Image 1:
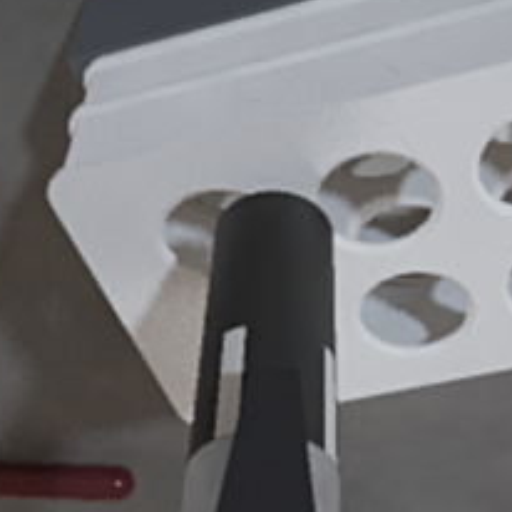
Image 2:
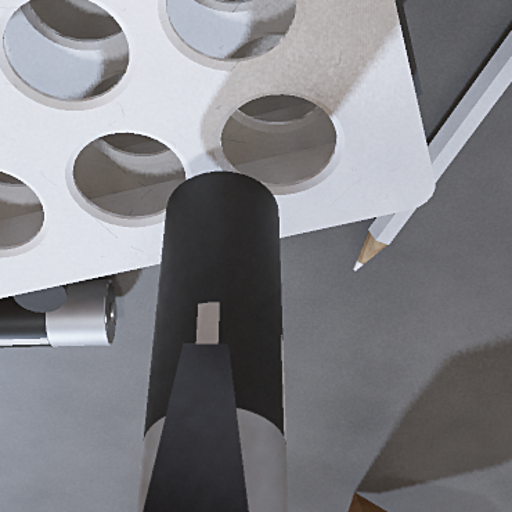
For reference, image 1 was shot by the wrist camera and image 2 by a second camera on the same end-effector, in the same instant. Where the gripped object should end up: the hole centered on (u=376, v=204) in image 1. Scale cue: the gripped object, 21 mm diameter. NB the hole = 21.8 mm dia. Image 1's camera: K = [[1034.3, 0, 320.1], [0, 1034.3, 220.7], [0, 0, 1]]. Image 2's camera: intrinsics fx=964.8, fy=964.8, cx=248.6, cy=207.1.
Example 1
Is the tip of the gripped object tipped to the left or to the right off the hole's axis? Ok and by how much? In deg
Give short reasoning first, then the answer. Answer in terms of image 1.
Tip at [274, 236]
20 mm back along its center line: [270, 317]
If it were straight, that would be at [270, 318]
The difference has a component of 0.2 px to the right
At about 6.26 px/mm, that's 0.2 / 6.26 = 0.0 mm
Its rear end leans asin(0.0 / 20) = 0° that way
Final answer: 0°
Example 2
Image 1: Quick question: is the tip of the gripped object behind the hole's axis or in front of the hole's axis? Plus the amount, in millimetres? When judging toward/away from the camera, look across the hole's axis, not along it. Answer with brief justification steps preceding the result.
Image 1: tip at [274, 236], hole at [376, 204]
Image 2: tip at [222, 212], hole at [129, 180]
Let g be the gap along the axis, d the offset away from image 1's camera, and s the offset to the right in image 1
s ≈ -18.2 mm
In image 1 it looks 4.3 mm out along the axis: 0.64 g + 0.77 d + 0.06 s = 4.3
In image 2 it looks 3.4 mm out along the axis: 0.65 g - 0.75 d + 0.15 s = 3.4
Solving: g = 8.9 mm, d = -0.4 mm
Final answer: in front, 0.4 mm
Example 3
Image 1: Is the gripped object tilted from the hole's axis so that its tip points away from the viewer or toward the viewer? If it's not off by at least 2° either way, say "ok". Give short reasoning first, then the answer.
If it were straight, the gripped object would be seen about 41° from end-on
It's seen about 41° from end-on
Its rear end leans 41 - 41 = 0°
Final answer: ok
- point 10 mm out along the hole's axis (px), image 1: [378, 241]
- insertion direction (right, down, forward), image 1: [0.00, -0.65, 0.76]
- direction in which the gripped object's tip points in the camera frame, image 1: [0.00, -0.64, 0.77]
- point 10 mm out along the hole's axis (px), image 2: [124, 215]
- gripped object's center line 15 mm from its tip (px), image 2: [220, 271]
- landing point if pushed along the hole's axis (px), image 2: [223, 181]
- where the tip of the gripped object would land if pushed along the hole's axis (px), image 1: [276, 203]
